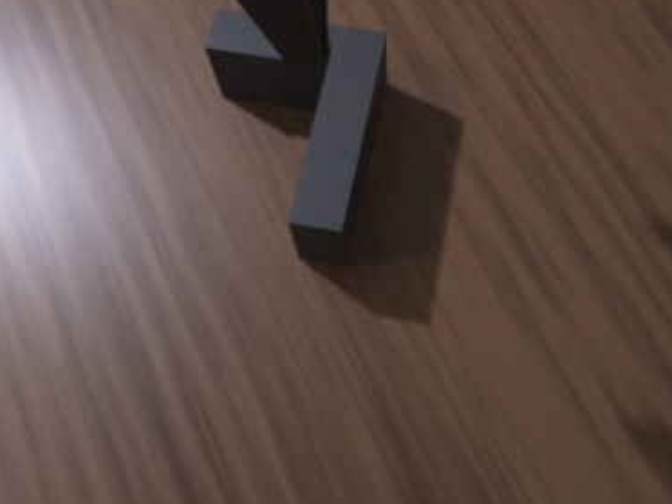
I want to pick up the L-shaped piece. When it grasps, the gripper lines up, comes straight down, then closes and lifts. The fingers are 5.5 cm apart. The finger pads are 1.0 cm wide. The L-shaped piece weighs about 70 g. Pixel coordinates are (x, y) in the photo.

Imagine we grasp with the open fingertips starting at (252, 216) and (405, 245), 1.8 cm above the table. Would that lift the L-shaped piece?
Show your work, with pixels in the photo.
Way in: clear.
The fingers overlap it by 1.7 cm from their tips.
Width at the pads: 1.7 cm
Once gripped, the pads press on it head-on.
Weight: about 70 g
Center of mass: (318, 114), 4.7 cm horizontally from the middle of where it's gripped
The pads can hold that.
Answer: Yes
